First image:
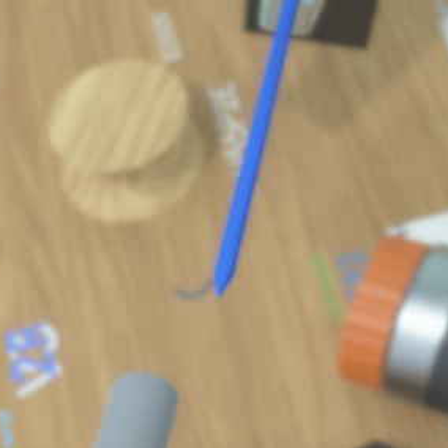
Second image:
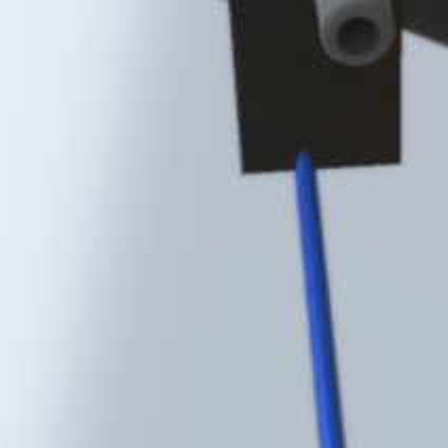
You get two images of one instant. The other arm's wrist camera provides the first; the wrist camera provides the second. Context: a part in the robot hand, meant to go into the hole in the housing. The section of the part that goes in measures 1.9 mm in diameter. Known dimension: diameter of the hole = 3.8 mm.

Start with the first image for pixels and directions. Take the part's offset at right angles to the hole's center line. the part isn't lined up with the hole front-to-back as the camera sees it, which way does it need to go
back, away from the camera
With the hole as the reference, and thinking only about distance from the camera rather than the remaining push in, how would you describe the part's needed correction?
Further from the camera
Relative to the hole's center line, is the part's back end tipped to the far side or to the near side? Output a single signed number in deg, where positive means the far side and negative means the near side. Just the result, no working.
0
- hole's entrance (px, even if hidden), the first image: (146, 391)
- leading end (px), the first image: (218, 296)
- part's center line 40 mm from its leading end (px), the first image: (282, 36)
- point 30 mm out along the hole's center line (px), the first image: (206, 176)
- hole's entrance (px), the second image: (358, 36)
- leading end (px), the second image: (303, 150)
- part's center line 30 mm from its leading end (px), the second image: (330, 425)
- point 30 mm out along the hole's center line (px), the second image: (394, 290)
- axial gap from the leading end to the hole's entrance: 8.3 mm
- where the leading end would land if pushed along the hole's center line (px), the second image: (297, 87)
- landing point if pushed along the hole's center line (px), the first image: (201, 364)
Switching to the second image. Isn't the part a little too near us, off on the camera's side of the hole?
No
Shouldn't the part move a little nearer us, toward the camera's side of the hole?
Yes
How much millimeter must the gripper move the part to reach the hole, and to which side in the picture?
5.7 mm to the right
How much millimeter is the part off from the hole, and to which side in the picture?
5.7 mm to the left
